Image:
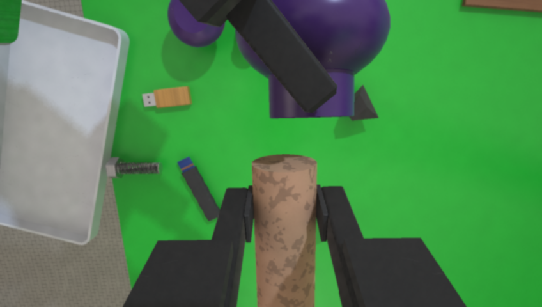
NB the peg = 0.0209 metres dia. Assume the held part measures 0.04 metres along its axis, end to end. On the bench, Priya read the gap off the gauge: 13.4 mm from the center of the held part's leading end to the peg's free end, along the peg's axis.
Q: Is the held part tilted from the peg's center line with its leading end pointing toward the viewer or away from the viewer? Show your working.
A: Leading end at [310, 117]
30 mm back along its center line: [310, 22]
If it were straight, that would be at [312, 19]
The difference has a component of 2.3 px away from the viewer
At about 0.62 px/mm, that's 2.3 / 0.62 = 3.7 mm
Its rear end leans asin(3.7 / 30) = 7° that way, so its leading end points toward the viewer
So: Toward

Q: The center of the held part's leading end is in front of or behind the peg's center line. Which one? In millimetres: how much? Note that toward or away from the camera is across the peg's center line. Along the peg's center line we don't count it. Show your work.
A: Leading end at [310, 117], peg at [284, 162]
Gap along the axis ≈ 13.4 mm
Pushed straight on, it lands at [310, 156]
Its miss has a component of 5.7 px away from the viewer
Scale that way ≈ 0.8 px/mm
Offset = 5.7 / 0.8 = 7.1 mm
So: 7.1 mm behind

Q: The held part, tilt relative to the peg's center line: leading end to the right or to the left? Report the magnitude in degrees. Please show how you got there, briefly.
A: Leading end at [310, 117]
30 mm back along its center line: [310, 22]
If it were straight, that would be at [312, 19]
The difference has a component of 1.5 px to the left
At about 3.24 px/mm, that's 1.5 / 3.24 = 0.5 mm
Its rear end leans asin(0.5 / 30) = 1° that way, so its leading end points to the right
So: 1 degree right

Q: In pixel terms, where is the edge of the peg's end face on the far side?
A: [285, 154]

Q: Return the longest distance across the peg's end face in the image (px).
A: 65

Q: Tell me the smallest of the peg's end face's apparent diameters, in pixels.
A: 18

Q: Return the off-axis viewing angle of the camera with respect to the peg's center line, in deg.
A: 74

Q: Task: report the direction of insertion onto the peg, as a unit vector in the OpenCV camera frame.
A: [0.02, 0.97, 0.25]

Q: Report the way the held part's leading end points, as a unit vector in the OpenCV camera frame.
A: [0.03, 0.99, 0.13]

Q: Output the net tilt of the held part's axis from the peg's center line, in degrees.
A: 7
